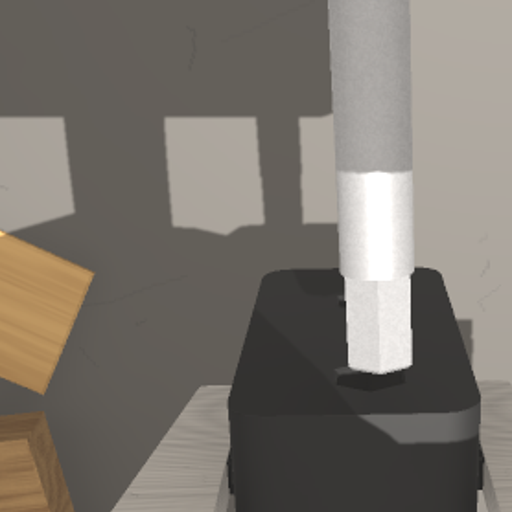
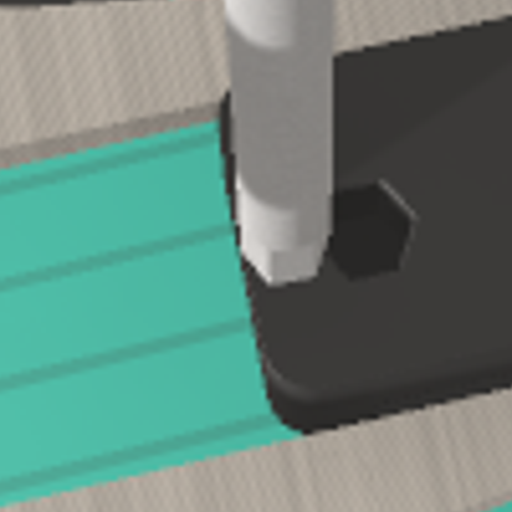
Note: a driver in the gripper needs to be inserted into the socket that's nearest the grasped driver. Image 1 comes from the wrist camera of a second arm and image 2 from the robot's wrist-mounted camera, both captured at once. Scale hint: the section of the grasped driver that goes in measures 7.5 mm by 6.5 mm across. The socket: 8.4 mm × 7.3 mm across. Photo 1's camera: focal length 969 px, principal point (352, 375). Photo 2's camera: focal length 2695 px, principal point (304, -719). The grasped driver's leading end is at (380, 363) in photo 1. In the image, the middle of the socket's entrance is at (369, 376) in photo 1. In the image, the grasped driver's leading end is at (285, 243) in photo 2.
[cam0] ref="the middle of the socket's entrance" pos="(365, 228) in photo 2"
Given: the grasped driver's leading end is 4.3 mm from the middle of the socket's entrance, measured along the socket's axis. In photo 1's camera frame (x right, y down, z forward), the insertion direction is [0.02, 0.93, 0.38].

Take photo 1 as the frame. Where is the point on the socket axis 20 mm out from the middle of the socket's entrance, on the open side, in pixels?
(367, 200)
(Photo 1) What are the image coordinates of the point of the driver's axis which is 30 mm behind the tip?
(370, 63)
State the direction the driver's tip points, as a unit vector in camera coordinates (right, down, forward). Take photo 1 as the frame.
[0.04, 0.93, 0.37]
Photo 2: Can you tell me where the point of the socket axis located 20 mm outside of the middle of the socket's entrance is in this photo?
(367, 152)
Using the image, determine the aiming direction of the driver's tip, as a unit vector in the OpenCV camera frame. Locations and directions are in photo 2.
[0.00, 0.60, 0.80]
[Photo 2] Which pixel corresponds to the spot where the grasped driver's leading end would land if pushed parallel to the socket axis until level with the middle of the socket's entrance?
(286, 258)
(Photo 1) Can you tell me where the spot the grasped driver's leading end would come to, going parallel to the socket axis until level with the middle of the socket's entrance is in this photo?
(380, 400)
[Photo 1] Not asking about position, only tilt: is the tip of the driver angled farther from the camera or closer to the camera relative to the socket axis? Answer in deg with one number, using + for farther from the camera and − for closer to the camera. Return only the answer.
-0.7
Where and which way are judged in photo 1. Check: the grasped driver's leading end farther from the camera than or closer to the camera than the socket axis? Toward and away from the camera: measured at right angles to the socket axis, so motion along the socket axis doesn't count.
Closer
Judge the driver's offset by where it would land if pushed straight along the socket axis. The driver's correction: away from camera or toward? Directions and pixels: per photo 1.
Away from the camera.
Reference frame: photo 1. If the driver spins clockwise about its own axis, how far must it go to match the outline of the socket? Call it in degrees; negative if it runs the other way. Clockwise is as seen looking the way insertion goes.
-1.2
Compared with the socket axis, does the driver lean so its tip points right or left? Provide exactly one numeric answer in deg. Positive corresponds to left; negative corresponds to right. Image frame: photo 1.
-1.2
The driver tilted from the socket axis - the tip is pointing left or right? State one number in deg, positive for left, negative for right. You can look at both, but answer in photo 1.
-1.2
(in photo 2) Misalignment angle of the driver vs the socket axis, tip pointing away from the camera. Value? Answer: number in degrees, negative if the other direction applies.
-1.3
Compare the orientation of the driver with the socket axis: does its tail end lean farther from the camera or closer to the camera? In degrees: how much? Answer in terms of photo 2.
Farther, 1.3 degrees
